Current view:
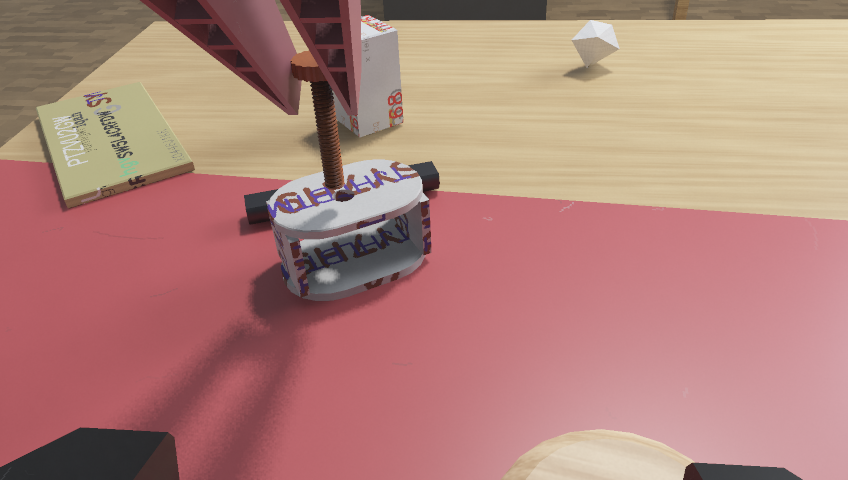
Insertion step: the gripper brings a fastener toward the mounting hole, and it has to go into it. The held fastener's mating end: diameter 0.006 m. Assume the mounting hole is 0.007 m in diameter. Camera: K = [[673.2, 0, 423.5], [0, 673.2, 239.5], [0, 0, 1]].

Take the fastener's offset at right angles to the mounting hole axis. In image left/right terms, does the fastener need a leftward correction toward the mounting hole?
No

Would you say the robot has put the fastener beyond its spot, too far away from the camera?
No

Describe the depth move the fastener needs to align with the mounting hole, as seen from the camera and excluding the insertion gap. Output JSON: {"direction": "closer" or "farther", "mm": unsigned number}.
{"direction": "farther", "mm": 6.3}

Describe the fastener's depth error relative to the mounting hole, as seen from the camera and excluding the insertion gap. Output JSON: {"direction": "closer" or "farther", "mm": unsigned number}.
{"direction": "closer", "mm": 6.3}

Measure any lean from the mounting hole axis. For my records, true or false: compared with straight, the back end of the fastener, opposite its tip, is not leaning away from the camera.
False
